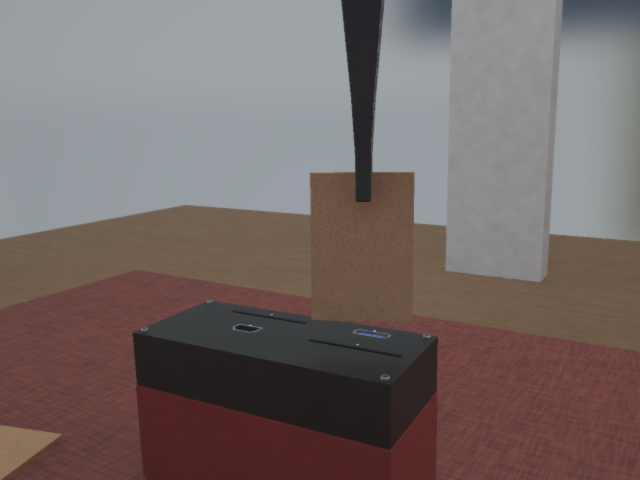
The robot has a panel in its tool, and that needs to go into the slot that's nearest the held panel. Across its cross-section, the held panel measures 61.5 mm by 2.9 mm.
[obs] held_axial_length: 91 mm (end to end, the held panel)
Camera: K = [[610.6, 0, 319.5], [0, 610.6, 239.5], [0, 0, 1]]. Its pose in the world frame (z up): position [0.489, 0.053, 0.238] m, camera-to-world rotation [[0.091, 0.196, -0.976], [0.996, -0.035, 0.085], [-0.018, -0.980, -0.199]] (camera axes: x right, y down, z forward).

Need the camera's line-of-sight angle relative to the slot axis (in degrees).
69°

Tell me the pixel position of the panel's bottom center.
[361, 321]

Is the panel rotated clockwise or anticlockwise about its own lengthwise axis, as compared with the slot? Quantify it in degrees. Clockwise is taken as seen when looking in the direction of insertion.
Anticlockwise, 21°

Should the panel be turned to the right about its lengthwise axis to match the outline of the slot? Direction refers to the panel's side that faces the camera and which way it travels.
No

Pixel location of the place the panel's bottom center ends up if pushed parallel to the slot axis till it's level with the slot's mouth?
[361, 345]

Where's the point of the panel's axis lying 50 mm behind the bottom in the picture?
[361, 240]

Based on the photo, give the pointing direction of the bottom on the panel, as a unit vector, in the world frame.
[0.05, -0.01, -1.00]

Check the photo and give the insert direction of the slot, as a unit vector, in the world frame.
[0.00, 0.00, -1.00]

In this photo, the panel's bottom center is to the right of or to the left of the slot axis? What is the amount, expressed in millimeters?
Right, 4.7 mm

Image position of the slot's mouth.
[353, 347]

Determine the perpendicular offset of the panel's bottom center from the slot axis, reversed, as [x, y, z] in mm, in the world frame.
[3.0, -5.3, 0.0]

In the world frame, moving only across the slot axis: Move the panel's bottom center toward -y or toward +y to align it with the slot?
-y

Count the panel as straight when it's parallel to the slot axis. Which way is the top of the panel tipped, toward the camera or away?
away

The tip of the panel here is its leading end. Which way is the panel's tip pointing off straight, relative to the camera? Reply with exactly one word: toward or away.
toward

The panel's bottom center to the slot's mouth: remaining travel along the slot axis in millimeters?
15.8 mm

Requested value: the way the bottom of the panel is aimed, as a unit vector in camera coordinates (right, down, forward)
[0.01, 0.99, 0.15]
